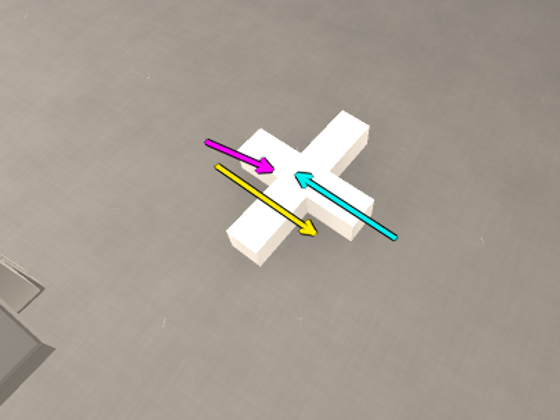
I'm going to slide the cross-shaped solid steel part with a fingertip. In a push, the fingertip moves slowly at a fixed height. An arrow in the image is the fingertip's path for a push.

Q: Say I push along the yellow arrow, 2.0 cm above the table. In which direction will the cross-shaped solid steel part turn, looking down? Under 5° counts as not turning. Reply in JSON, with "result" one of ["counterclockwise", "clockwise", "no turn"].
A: {"result": "counterclockwise"}
